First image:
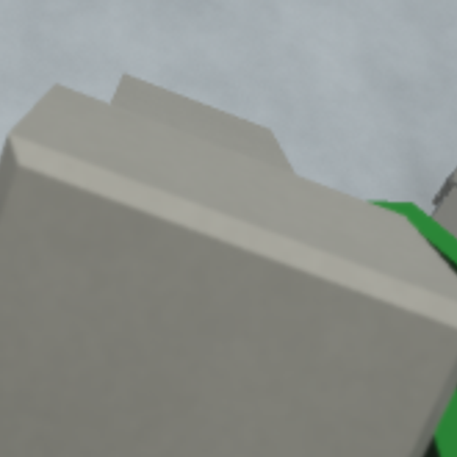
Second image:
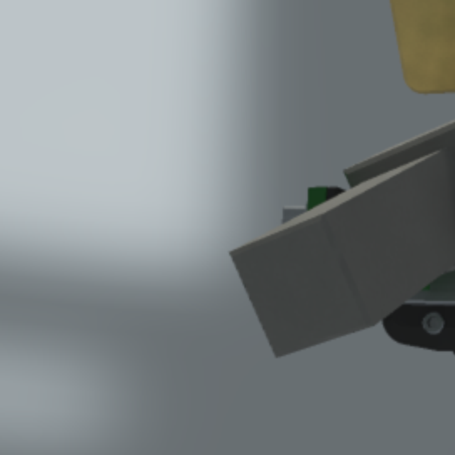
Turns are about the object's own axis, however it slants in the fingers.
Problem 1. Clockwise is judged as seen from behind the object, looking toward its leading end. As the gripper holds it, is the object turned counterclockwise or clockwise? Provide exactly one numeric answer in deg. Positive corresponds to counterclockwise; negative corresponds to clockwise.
-19
